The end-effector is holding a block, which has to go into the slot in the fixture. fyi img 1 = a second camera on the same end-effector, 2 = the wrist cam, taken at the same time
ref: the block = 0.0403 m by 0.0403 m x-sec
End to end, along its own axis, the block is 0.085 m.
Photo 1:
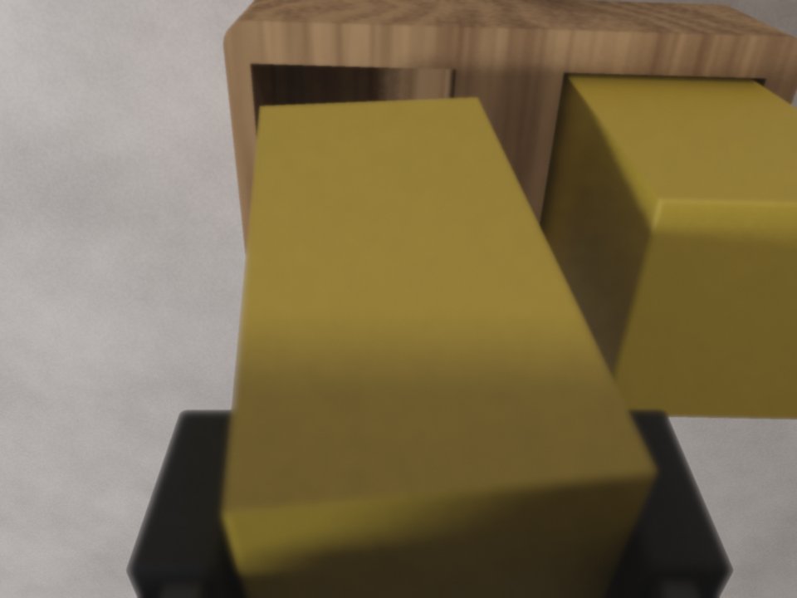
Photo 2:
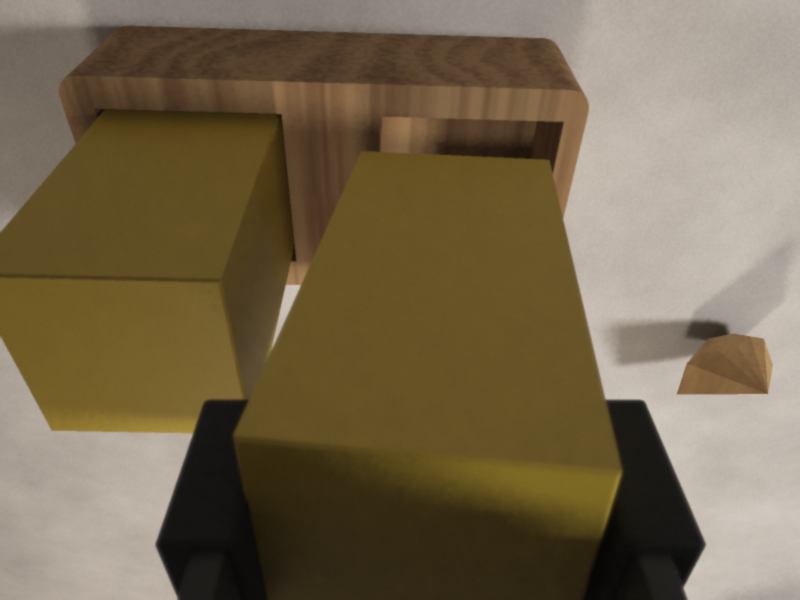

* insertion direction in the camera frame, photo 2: [0.00, -0.65, 0.76]
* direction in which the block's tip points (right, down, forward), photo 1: [-0.11, -0.64, 0.76]
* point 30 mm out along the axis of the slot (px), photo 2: [473, 272]
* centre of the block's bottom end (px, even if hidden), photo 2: [449, 237]
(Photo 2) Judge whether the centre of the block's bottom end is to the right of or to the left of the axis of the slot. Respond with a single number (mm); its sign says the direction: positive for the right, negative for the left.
-4.5
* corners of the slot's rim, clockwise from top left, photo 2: [379, 116], [564, 121], [533, 267], [378, 263]
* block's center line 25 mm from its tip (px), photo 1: [383, 269]
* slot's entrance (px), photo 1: [353, 163]
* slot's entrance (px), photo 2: [463, 198]
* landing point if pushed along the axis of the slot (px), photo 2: [445, 199]
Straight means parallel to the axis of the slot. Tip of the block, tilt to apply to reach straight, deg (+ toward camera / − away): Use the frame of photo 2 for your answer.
8°
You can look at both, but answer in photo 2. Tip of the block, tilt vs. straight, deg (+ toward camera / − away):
-8°
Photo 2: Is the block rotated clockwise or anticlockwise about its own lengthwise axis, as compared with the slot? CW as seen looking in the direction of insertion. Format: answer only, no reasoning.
anticlockwise
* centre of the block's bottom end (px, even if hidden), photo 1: [371, 194]
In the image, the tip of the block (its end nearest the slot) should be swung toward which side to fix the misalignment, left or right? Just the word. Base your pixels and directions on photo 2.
left
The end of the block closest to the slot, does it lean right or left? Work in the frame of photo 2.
It leans right.
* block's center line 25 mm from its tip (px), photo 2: [443, 296]
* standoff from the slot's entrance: 16.8 mm
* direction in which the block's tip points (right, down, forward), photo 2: [0.11, -0.56, 0.82]
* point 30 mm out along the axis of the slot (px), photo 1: [346, 224]
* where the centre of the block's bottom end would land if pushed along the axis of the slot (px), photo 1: [373, 163]
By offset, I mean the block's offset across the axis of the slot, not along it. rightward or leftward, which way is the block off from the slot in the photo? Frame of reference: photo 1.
rightward
